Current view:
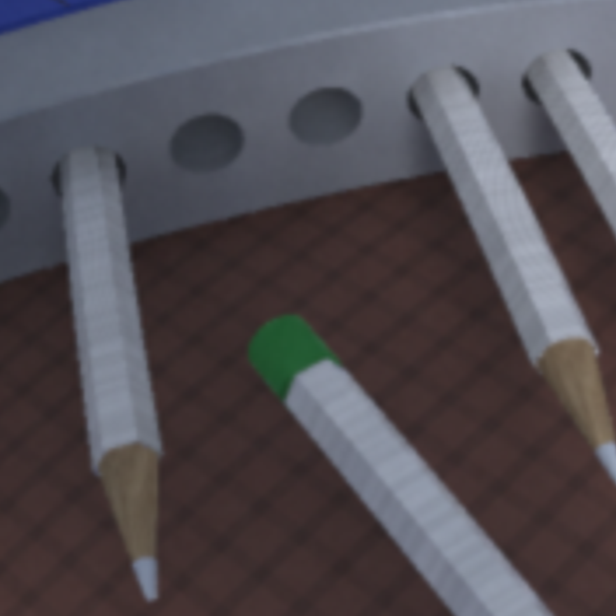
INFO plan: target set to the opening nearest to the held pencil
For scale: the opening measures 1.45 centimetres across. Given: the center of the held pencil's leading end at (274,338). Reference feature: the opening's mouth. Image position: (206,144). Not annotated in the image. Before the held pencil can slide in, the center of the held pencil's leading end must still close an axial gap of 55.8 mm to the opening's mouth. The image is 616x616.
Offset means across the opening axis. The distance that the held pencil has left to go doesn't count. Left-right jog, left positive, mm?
3.3 mm
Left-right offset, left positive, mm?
-3.3 mm
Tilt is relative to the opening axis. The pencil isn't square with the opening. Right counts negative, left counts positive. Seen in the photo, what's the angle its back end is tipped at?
-19°
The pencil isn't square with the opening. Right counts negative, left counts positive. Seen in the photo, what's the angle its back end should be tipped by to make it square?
19°
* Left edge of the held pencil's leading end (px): (250,351)
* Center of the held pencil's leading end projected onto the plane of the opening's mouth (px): (223,140)
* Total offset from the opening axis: 3.3 mm
